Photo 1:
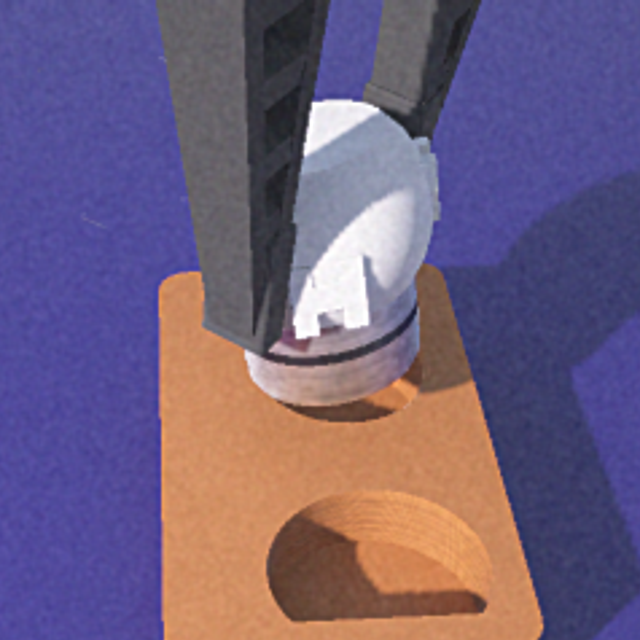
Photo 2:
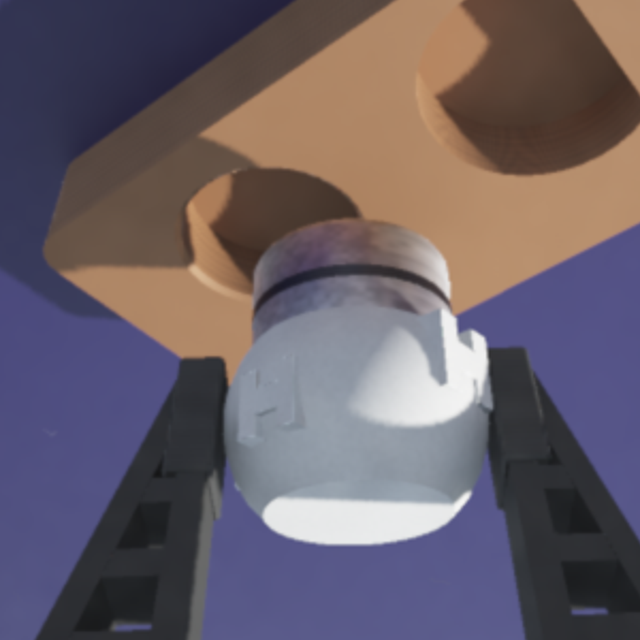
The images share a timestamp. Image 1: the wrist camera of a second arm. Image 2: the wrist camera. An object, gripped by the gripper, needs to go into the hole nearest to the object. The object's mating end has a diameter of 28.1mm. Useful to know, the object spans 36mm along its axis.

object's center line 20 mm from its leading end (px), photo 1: (317, 244)
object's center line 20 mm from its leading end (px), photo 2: (355, 397)
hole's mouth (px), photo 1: (343, 366)
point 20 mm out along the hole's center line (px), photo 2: (266, 337)
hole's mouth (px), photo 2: (272, 240)
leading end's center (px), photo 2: (350, 271)

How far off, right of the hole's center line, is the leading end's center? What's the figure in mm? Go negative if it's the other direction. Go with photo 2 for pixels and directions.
+12.0

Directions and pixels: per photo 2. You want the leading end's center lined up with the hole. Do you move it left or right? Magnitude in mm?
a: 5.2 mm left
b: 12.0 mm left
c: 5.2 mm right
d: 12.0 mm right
b
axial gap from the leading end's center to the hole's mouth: 11.7 mm

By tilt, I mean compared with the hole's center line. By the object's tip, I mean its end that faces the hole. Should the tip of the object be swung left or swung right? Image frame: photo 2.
It should be swung right.

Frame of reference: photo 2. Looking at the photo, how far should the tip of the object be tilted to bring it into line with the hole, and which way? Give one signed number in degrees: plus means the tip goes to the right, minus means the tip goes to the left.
2°

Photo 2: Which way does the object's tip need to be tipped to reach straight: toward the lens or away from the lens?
Away from the lens, by 11°.

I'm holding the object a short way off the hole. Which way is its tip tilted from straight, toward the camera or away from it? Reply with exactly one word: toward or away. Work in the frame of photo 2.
toward
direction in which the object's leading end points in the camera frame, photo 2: [-0.04, -0.82, 0.57]
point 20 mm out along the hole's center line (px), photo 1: (351, 268)
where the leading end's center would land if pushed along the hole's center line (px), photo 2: (349, 217)
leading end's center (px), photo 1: (333, 357)
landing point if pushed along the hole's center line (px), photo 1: (329, 413)

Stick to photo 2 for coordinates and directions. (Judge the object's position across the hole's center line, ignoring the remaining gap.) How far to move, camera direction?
5.4 mm away from the camera.

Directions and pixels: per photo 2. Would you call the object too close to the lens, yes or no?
Yes
